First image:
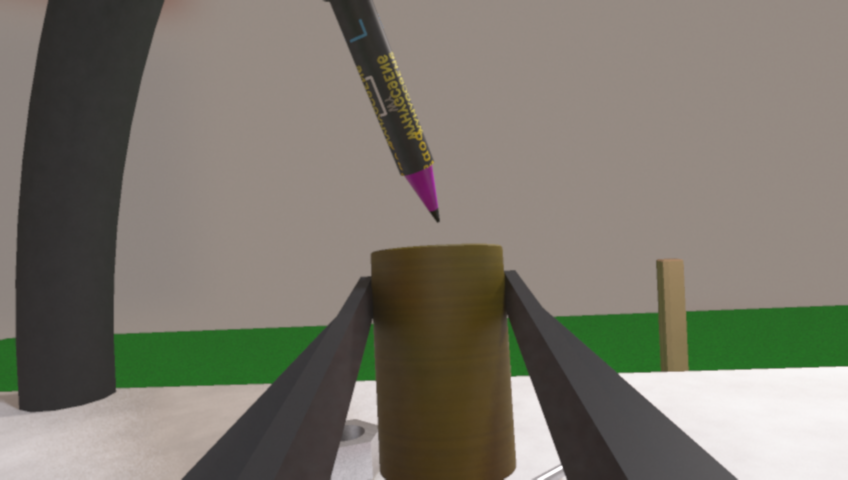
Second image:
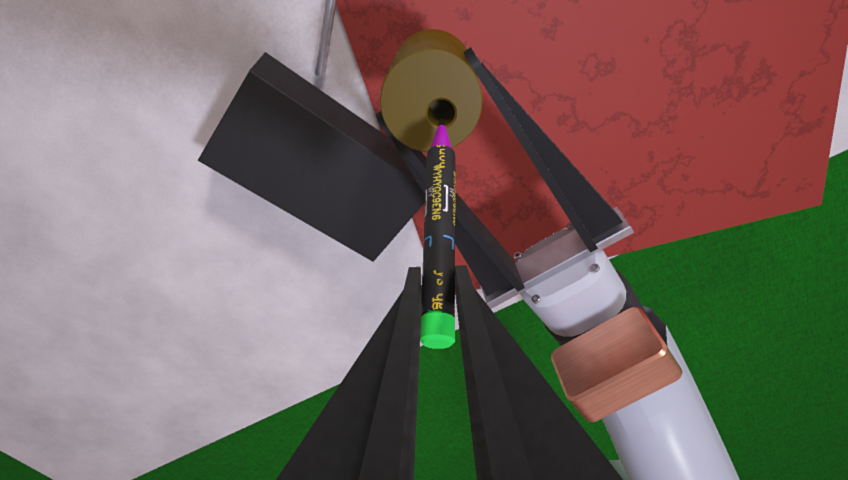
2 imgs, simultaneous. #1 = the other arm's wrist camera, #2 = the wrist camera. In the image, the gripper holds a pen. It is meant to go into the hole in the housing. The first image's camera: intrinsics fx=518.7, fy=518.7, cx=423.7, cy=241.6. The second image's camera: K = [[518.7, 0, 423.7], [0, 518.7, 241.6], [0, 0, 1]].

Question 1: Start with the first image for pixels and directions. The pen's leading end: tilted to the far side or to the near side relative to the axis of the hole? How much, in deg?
26° to the far side
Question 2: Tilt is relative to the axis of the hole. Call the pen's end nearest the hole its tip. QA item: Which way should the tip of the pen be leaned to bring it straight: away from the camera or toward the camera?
The tip should be leaned 26° toward the camera.
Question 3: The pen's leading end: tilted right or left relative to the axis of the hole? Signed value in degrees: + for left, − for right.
-18
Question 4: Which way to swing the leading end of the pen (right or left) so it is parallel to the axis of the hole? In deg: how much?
18° left
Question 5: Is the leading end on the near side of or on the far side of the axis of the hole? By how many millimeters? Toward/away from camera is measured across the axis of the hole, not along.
0.2 mm to the near side
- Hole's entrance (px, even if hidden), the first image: (439, 248)
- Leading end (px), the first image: (438, 222)
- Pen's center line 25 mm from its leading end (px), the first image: (405, 138)
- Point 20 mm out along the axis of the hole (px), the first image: (436, 178)
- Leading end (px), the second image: (441, 119)
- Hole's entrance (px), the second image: (441, 113)
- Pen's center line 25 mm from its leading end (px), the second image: (440, 174)
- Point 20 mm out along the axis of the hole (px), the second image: (441, 129)
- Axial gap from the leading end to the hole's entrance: 7.4 mm
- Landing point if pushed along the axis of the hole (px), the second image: (441, 114)
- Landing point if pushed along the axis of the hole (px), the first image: (439, 248)
